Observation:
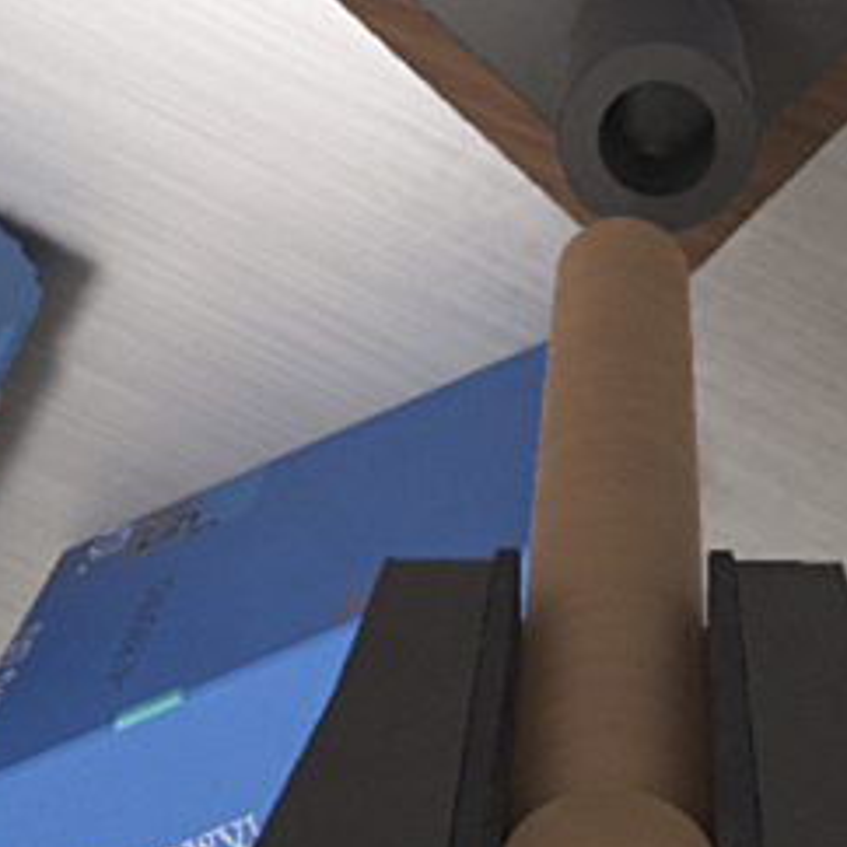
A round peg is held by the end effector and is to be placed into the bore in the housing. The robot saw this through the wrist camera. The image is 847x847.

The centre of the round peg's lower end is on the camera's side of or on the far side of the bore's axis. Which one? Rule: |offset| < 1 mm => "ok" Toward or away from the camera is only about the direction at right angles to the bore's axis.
far side

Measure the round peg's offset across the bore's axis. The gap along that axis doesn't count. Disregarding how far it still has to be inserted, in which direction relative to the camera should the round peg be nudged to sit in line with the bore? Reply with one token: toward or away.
toward

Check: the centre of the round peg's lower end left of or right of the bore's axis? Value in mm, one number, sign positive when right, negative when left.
-3

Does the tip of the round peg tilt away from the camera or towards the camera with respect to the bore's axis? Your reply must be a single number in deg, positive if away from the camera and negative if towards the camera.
-5

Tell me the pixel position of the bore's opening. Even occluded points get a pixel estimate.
(658, 139)

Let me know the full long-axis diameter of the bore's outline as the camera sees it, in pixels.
121

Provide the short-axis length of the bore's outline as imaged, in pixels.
116

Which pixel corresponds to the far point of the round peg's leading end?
(622, 340)

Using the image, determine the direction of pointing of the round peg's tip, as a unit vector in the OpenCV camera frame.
[0.00, -0.32, 0.95]

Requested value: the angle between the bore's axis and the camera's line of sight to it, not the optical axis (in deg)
15

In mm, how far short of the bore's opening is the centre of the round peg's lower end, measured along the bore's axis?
Unclear when looking along the axis: about 18 to 40 mm. A look from the side would settle it.

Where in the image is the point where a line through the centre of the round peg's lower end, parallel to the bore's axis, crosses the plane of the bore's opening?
(624, 178)

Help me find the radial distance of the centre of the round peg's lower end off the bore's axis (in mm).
5
